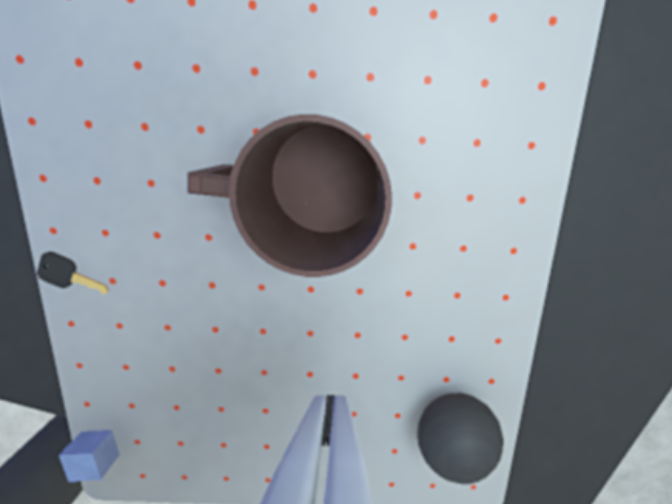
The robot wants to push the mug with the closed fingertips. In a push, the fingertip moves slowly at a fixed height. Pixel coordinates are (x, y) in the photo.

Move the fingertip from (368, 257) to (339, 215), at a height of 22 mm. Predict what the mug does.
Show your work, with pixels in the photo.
In the photo, it goes mostly up.
The center of mass is at (311, 186). Projected to the push's height, it's at (315, 182).
The push's line passes through the center of mass.
Pushing up, through the center of mass, slides it with almost no turn.
Answer: It slides along with almost no turn.
